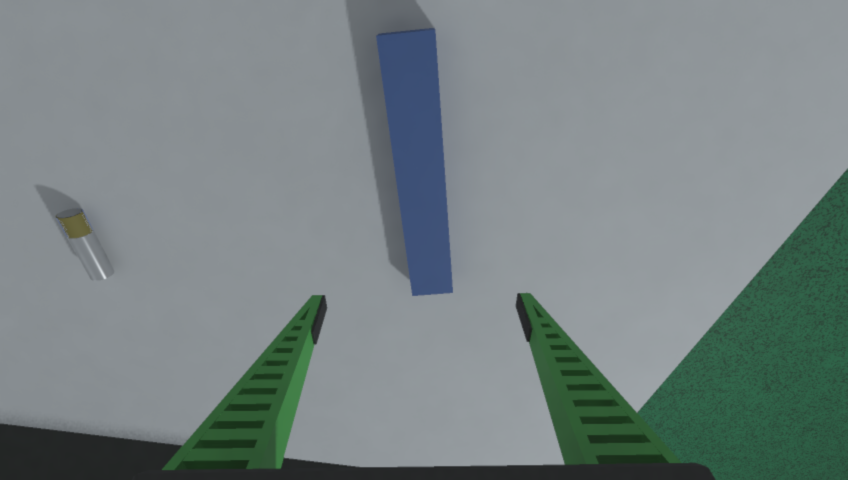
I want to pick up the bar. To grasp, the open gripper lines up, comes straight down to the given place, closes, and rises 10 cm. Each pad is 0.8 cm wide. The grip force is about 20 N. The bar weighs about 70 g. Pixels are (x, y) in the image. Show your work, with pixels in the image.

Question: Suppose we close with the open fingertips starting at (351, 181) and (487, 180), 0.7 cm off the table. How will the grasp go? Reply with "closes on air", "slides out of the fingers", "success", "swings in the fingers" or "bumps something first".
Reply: Way in: clear.
The fingers overlap it by 0.9 cm from their tips.
Width at the pads: 2.9 cm
Once gripped, the pads press on it about 5° from head-on.
Weight: about 70 g
Center of mass: (421, 182), 0.1 cm horizontally from the middle of where it's gripped
The pads can hold that.
Answer: success
